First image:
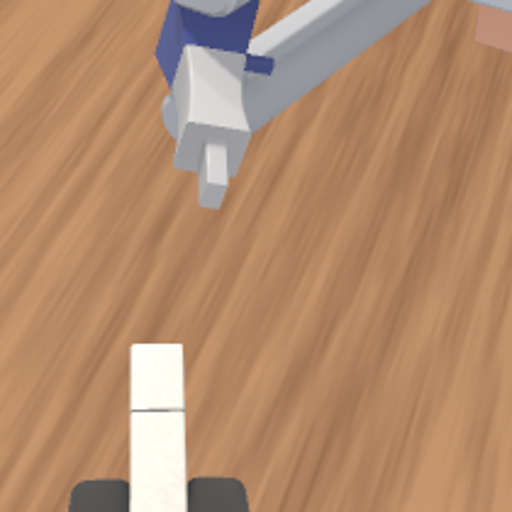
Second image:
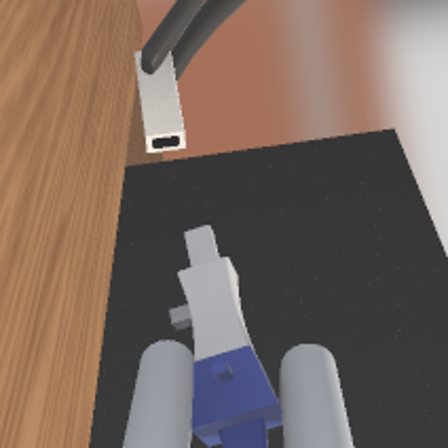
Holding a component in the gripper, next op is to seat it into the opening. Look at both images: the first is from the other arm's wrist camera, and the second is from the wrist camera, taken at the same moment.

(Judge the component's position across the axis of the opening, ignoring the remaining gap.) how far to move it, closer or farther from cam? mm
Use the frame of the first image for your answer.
farther, 3.0 mm
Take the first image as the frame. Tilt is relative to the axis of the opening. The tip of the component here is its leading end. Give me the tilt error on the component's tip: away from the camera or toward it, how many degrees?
Away from the camera, 3°
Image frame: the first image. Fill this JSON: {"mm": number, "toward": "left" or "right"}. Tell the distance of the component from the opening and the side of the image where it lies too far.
{"mm": 7.7, "toward": "right"}
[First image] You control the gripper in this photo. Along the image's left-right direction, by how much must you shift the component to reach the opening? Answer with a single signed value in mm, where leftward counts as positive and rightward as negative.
+7.7 mm
